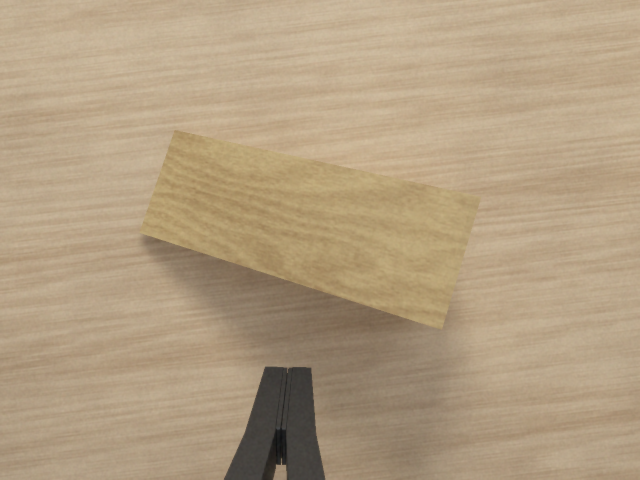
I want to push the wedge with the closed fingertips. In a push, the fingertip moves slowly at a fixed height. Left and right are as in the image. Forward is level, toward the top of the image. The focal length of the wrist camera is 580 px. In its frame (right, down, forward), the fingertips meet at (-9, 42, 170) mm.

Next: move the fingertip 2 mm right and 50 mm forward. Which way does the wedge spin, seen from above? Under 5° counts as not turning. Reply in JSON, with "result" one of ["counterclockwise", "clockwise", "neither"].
{"result": "clockwise"}

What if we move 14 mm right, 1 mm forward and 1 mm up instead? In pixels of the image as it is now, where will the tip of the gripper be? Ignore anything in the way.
(337, 380)
